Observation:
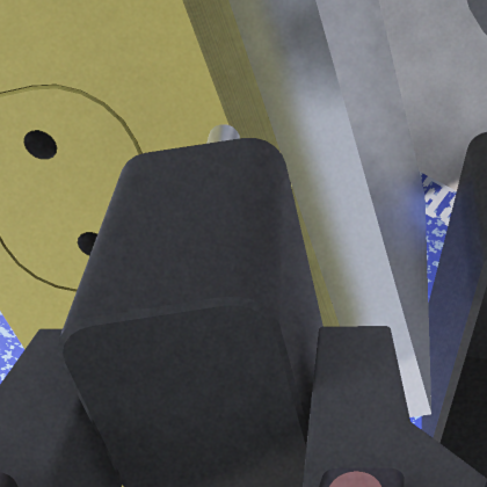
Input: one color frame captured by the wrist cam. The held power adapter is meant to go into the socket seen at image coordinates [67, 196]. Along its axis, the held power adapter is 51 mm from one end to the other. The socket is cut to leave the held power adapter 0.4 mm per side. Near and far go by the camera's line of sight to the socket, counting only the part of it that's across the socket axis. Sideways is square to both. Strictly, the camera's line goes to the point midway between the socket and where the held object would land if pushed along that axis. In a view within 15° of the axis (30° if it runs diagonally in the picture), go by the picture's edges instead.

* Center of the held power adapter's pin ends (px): [240, 193]
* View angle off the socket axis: 36 degrees
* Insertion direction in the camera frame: [0.00, -0.58, 0.81]
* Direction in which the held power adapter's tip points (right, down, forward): [-0.10, -0.59, 0.80]
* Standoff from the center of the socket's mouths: 9 mm
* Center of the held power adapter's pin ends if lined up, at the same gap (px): [48, 225]
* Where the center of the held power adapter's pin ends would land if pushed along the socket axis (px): [249, 166]
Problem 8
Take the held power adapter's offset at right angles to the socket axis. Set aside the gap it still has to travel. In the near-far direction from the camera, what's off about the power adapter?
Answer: It's too near the camera.
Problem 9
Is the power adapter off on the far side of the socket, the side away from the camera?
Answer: No
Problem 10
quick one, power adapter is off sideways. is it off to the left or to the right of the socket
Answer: to the right
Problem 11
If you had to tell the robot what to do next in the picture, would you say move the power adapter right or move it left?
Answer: I'd say move it left.
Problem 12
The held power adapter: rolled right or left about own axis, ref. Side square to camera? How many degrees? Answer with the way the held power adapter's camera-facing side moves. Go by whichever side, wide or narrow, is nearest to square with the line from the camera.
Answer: Left, 19 degrees
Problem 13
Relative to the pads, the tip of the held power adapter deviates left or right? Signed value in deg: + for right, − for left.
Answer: -5
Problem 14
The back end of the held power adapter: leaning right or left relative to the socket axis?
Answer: Right
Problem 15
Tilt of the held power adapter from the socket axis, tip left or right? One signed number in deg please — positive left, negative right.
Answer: 5
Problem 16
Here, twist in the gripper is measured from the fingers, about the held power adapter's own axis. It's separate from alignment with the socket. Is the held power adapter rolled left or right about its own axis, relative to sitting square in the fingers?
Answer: Left
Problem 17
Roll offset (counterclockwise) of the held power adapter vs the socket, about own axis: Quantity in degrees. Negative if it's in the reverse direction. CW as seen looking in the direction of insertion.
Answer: -6
